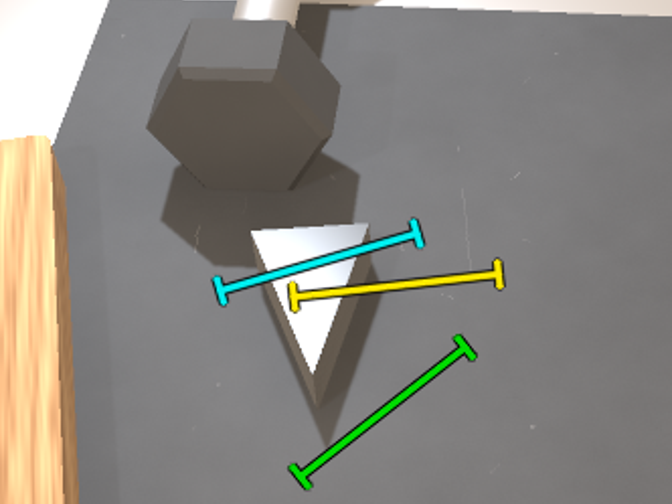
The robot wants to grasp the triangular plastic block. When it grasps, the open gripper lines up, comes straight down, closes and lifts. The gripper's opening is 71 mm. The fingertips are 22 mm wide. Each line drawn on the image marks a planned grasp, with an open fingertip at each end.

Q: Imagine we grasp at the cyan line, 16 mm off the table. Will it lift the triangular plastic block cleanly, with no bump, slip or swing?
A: Yes
